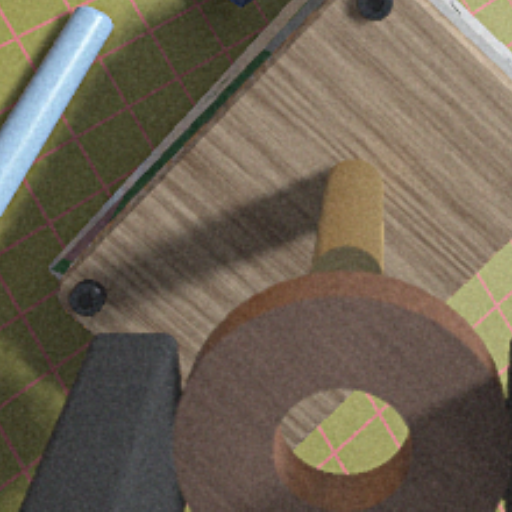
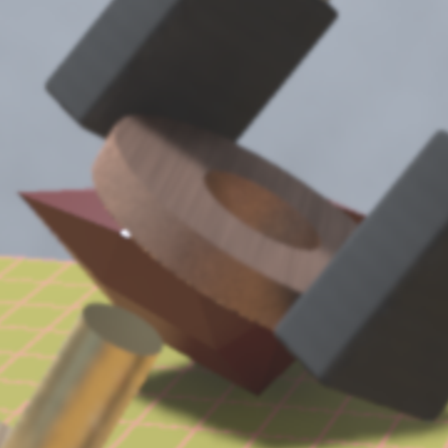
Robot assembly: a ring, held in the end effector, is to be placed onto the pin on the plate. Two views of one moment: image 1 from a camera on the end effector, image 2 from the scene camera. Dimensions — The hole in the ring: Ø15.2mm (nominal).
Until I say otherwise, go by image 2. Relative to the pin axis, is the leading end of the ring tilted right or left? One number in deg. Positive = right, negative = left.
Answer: -2

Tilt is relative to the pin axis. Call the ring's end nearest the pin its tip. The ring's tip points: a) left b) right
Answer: a

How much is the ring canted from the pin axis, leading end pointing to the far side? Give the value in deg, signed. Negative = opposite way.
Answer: -2

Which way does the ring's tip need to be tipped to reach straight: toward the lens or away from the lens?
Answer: Away from the lens, by 2°.

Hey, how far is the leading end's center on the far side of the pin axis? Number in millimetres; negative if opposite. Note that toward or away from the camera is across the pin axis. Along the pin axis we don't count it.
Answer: 7.7

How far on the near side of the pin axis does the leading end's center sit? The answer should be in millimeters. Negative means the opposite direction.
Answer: -7.7
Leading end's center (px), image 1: [344, 416]
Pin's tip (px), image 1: [346, 281]
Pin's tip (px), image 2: [123, 329]
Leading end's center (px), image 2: [238, 247]
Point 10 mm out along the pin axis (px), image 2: [166, 255]
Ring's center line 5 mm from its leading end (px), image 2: [261, 212]
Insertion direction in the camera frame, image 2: [-0.54, 0.81, 0.23]
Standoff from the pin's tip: 12.0 mm
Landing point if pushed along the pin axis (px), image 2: [187, 331]
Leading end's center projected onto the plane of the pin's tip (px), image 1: [348, 353]
